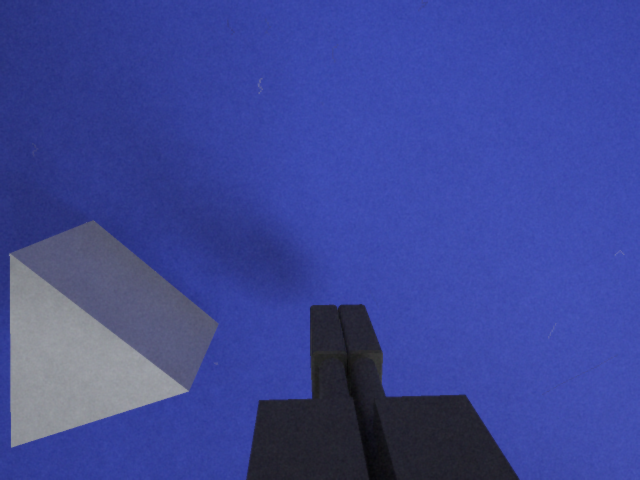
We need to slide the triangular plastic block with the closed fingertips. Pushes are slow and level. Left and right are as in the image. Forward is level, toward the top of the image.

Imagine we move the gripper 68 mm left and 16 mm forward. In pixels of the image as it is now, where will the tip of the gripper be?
[91, 280]

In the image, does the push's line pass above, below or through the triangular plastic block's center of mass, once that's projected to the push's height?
Above it

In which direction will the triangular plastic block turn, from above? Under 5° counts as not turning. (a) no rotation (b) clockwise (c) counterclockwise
c
